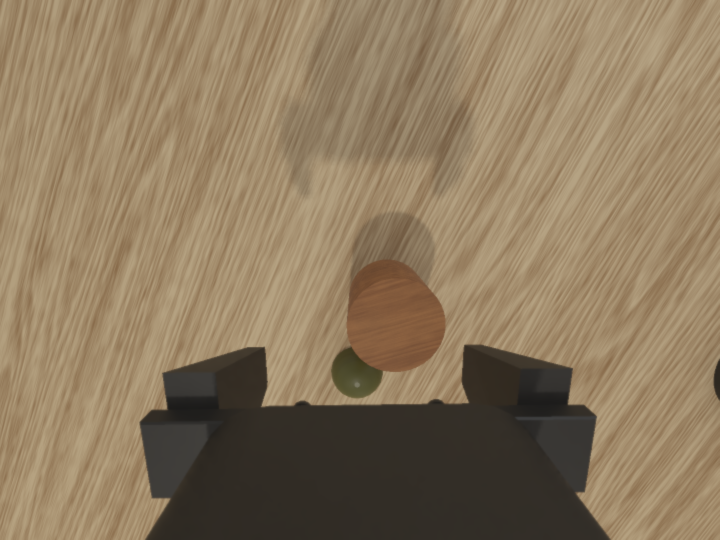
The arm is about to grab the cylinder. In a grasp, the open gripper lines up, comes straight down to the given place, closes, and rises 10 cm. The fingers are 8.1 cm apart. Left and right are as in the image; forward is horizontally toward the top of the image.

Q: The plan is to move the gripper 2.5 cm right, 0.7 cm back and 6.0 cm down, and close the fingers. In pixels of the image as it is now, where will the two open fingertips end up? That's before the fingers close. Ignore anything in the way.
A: (336, 327) and (471, 325)

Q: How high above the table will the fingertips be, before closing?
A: 7.5 cm

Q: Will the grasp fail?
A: Yes

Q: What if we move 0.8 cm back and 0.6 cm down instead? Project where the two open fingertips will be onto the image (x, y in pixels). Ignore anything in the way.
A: (271, 374) and (456, 372)

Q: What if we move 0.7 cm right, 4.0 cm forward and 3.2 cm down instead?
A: (294, 257) and (460, 255)

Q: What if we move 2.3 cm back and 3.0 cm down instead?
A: (285, 377) and (441, 375)

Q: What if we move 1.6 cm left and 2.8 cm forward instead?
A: (220, 302) and (425, 300)

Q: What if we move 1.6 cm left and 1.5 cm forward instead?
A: (223, 332) and (424, 329)

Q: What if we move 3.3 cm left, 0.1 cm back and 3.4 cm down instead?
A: (219, 334) and (377, 333)

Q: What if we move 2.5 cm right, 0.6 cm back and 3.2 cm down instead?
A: (332, 345) and (490, 343)
